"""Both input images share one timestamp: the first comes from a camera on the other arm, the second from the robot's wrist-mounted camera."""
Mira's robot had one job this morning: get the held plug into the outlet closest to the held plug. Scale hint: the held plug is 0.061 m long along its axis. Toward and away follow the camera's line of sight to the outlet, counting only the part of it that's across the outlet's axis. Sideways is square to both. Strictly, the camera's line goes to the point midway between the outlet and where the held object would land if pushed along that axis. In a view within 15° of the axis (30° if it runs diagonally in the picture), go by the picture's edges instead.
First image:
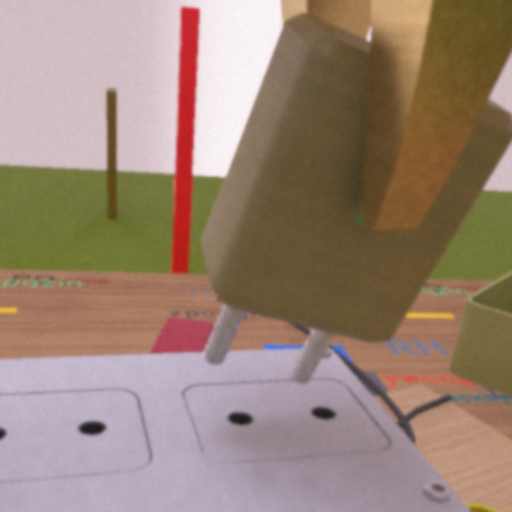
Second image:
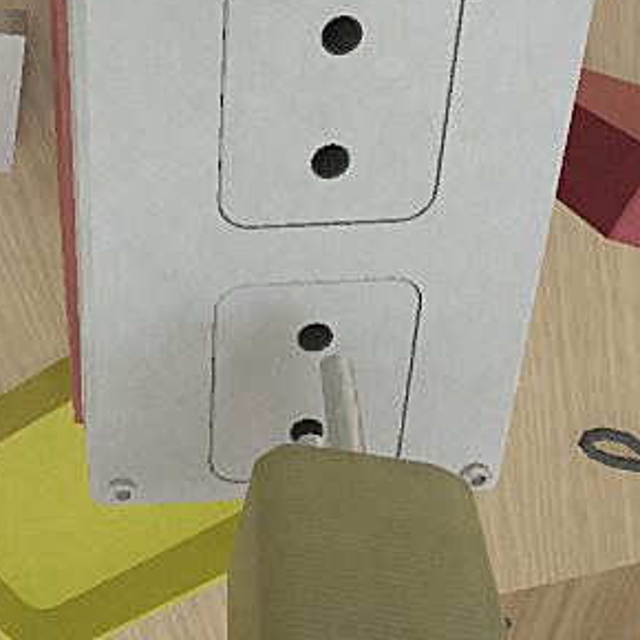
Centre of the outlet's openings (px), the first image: (282, 415)
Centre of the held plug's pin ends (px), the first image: (256, 369)
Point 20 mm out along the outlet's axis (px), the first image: (293, 331)
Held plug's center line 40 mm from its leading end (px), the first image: (344, 188)
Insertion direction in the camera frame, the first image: [-0.08, 0.89, 0.44]
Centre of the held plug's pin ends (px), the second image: (323, 403)
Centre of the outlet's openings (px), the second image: (310, 386)
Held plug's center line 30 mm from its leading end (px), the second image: (347, 624)
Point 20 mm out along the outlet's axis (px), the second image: (355, 481)
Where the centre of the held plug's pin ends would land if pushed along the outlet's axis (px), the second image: (296, 346)
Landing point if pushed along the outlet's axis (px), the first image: (250, 424)
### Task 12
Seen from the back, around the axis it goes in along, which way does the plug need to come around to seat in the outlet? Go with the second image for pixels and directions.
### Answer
Counterclockwise
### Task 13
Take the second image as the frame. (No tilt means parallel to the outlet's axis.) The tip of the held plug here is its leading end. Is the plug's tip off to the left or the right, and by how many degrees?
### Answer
The right, 16.1°
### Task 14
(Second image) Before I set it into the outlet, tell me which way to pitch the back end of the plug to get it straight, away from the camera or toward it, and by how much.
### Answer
Toward the camera by 8.9°
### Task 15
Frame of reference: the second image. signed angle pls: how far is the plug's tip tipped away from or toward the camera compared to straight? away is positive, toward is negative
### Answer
-8.9°
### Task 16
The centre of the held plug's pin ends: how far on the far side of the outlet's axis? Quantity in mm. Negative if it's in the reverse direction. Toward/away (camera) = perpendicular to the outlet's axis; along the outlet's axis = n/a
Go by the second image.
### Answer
-8
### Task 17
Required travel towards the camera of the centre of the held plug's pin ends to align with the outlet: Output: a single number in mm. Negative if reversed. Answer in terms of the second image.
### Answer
-8
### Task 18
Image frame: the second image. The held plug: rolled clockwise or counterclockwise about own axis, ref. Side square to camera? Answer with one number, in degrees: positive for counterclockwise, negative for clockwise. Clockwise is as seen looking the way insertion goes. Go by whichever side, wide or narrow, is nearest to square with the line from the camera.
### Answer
-13.7
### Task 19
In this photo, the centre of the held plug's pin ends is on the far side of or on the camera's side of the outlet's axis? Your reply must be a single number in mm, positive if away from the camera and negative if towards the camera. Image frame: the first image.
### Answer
-5
